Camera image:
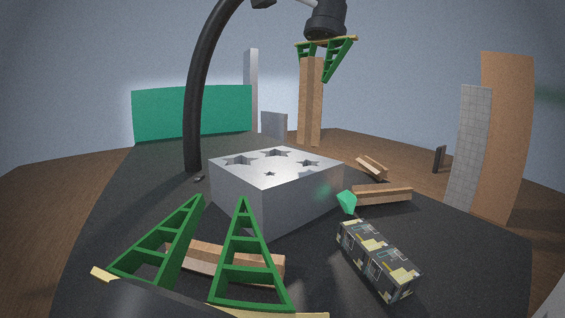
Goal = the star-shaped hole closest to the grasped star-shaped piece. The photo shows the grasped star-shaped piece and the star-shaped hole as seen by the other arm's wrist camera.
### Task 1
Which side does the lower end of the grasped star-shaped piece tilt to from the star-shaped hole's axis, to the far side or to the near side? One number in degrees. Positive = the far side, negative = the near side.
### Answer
1.1
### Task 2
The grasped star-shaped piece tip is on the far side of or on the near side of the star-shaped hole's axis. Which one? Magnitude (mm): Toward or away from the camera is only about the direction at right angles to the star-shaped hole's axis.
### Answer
Can't tell exactly from this view: probably between 15.0 mm to the near side and 8.0 mm to the far side. I'd look again from closer, or from another side.
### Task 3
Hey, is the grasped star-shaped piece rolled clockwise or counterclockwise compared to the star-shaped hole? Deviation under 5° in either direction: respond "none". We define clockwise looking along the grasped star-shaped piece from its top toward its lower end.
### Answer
none
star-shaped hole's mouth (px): x=308, y=163
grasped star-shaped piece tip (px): x=309, y=144
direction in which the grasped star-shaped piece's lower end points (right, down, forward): [-0.03, 0.95, 0.30]
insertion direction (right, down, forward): [-0.01, 0.96, 0.28]
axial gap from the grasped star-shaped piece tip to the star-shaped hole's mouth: 32.3 mm
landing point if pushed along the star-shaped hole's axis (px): x=308, y=164
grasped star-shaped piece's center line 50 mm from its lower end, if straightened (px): x=310, y=112
